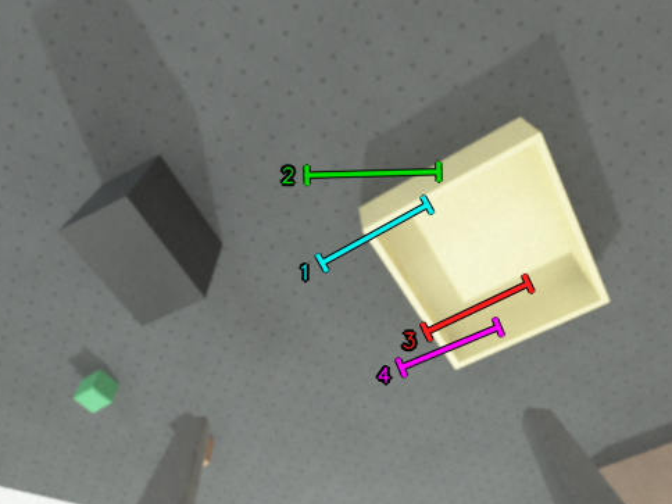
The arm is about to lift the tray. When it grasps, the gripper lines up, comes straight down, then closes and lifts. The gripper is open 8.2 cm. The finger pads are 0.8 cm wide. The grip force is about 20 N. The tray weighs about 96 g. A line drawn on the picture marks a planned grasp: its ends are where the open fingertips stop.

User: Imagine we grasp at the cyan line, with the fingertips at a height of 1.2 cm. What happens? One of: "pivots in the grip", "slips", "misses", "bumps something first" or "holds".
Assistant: holds
